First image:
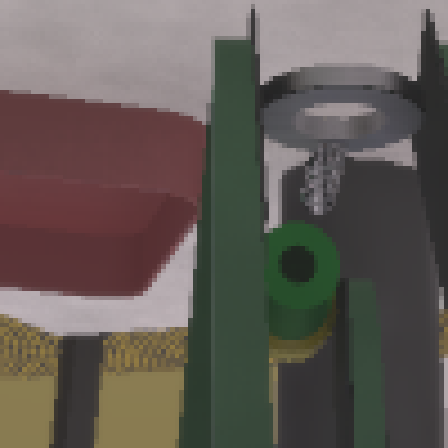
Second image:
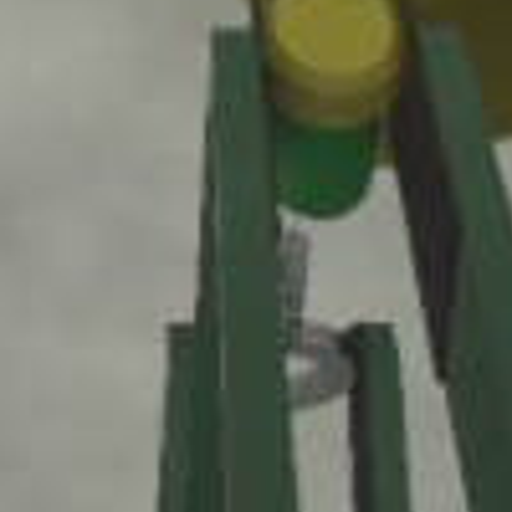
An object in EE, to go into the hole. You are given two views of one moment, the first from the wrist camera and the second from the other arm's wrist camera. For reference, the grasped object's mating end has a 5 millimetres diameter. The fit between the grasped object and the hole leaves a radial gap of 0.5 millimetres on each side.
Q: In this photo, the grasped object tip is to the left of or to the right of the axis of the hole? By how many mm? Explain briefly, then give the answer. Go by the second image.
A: Leading end at [292, 243], hole at [317, 170]
Gap along the axis ≈ 21.5 mm
Pushed straight in, it lands at [302, 149]
Its miss has a component of 17.4 px to the left
Scale that way ≈ 8.05 px/mm
Offset = 17.4 / 8.05 = 2.2 mm
=> left, 2.2 mm
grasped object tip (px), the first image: [317, 198]
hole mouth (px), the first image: [297, 264]
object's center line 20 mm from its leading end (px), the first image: [329, 148]
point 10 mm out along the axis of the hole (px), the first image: [302, 244]
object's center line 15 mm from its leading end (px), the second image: [286, 302]
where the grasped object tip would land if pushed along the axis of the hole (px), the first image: [307, 244]
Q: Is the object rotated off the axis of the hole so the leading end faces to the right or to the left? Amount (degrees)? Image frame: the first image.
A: 0°
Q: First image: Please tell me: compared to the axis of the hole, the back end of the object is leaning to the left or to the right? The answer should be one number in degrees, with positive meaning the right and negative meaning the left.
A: 0
